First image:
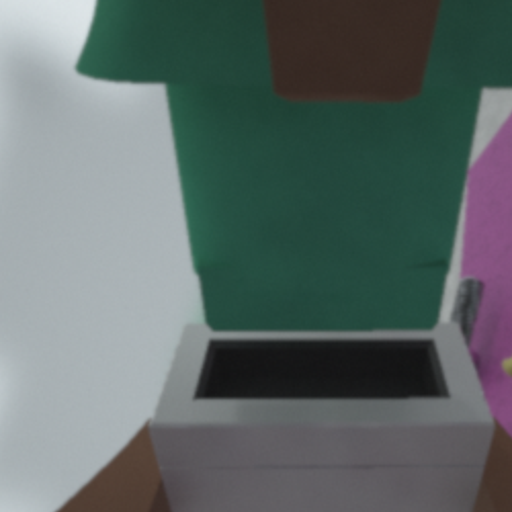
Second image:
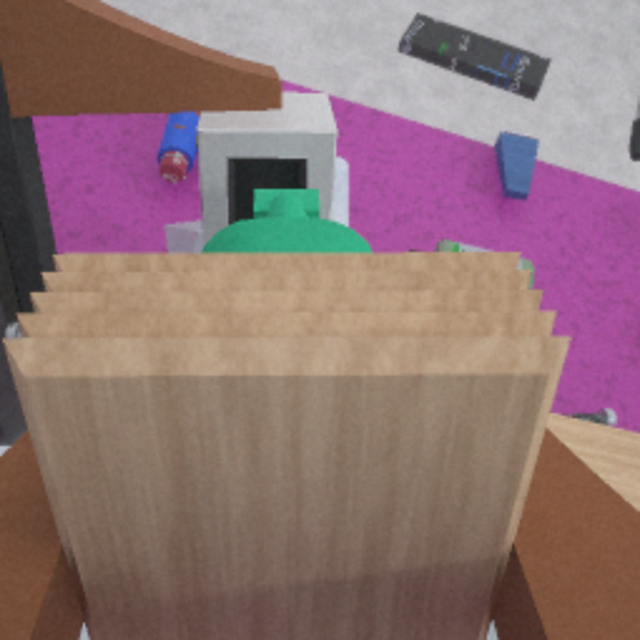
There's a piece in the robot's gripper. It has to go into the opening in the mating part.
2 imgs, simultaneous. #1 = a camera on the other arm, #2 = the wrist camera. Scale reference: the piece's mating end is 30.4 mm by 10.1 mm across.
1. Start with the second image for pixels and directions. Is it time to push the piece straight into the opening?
No. Move the piece 0.003 m to the left. Then push it straight in.

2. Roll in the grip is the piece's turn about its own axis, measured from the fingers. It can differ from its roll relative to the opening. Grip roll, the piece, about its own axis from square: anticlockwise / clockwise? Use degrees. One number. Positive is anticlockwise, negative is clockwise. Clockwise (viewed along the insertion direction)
0
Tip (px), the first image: (321, 311)
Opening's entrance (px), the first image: (321, 367)
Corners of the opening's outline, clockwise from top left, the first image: (214, 343), (428, 342), (442, 393), (201, 394)
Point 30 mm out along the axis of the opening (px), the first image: (321, 149)
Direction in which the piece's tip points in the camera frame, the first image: [-0.02, 0.77, 0.64]
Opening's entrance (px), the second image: (267, 248)
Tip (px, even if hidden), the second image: (287, 267)
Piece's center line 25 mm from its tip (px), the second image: (287, 354)
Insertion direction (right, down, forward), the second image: [-0.03, -0.54, 0.84]
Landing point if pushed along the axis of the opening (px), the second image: (286, 248)
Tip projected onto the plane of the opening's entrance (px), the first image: (322, 352)
